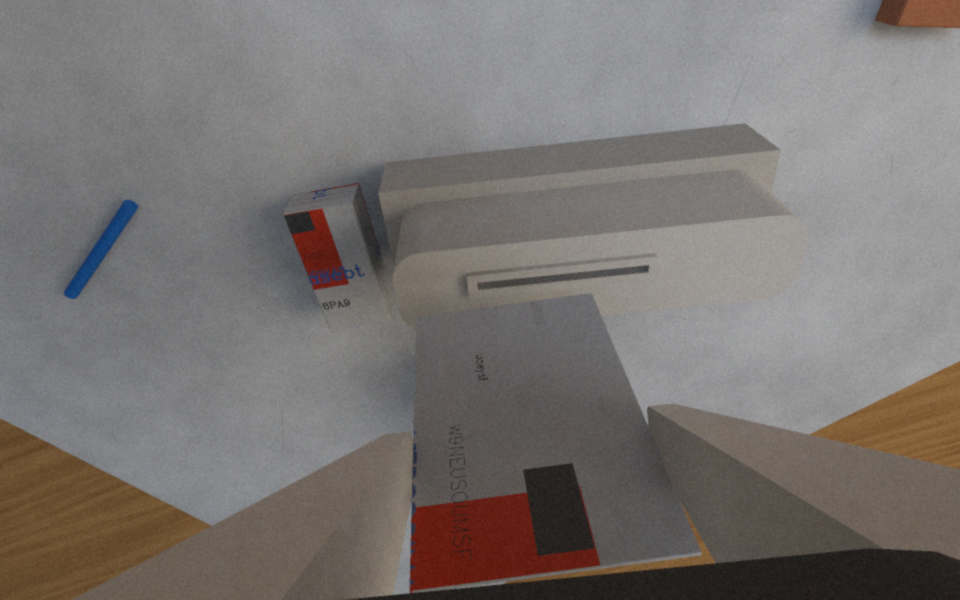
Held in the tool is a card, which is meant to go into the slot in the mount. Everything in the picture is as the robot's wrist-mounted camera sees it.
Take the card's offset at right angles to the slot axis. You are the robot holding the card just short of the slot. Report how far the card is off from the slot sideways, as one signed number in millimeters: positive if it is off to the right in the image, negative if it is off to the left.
-19.8 mm
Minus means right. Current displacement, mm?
19.8 mm
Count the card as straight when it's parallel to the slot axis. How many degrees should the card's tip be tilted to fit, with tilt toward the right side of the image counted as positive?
2°
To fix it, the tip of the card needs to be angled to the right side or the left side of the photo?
It needs to be angled to the right side.
